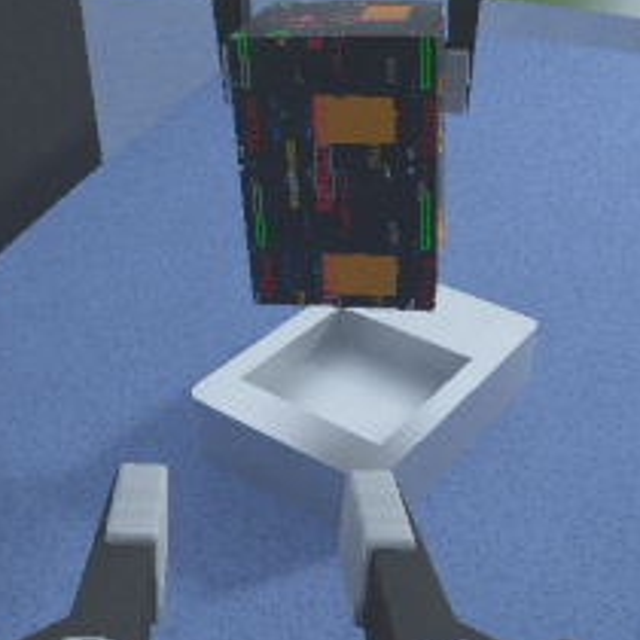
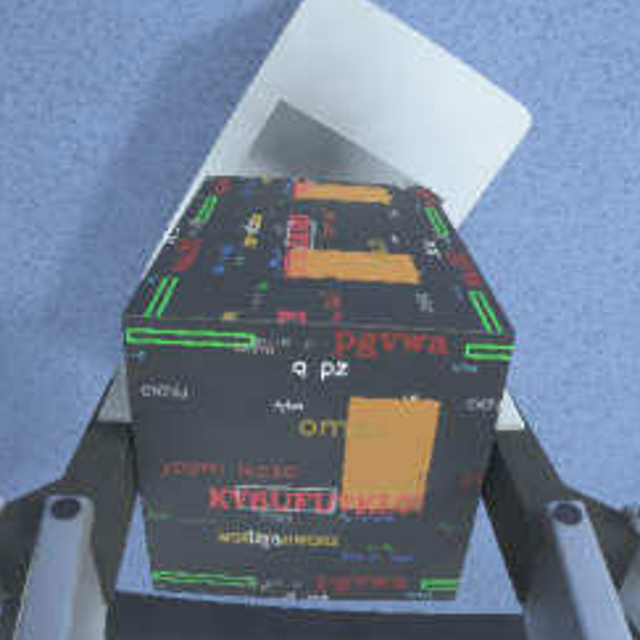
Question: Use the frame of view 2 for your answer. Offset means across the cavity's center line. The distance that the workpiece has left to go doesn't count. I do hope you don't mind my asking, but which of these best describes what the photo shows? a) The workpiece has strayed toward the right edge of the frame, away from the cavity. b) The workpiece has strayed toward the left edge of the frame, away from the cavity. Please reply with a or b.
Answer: b
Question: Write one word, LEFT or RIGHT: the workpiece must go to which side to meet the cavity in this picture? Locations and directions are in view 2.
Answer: RIGHT
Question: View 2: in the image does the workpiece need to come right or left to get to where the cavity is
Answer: right
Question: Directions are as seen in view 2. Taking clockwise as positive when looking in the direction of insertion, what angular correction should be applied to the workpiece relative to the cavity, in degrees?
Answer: 28°
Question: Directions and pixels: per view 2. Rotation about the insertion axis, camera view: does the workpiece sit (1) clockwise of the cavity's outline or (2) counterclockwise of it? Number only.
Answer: 2
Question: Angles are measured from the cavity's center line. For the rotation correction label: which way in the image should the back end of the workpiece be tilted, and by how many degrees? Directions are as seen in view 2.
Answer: Right, 2°
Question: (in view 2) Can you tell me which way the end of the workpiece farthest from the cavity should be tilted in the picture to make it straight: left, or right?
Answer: Right
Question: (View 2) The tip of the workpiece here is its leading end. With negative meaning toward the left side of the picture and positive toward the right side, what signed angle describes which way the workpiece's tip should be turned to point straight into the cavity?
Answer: -2°
